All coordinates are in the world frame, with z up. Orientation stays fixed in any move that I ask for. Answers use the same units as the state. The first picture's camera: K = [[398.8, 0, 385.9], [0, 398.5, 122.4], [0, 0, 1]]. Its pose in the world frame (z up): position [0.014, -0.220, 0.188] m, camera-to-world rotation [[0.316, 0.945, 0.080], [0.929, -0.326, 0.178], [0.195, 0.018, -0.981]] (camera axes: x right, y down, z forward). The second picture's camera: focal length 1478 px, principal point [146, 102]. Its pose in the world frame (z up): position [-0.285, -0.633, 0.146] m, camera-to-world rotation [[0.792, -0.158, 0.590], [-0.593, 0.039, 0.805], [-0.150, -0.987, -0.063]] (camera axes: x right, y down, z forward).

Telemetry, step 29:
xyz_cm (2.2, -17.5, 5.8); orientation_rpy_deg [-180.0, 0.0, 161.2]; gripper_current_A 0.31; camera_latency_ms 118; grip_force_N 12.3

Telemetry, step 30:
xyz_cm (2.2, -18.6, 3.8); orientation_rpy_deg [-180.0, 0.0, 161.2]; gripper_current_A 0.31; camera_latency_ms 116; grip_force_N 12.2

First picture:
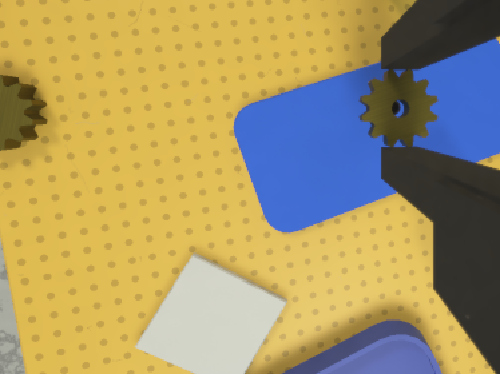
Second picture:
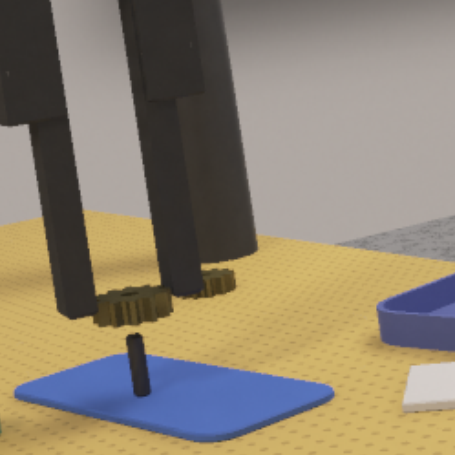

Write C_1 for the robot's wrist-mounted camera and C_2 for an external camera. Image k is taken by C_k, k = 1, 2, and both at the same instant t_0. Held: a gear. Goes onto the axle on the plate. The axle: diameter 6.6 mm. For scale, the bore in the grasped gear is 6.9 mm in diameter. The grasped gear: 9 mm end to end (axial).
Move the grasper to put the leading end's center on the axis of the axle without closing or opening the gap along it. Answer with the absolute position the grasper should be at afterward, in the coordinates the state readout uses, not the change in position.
(2.1, -18.5, 3.8)

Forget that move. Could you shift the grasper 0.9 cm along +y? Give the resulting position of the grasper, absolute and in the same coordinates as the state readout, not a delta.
(2.2, -17.7, 3.8)
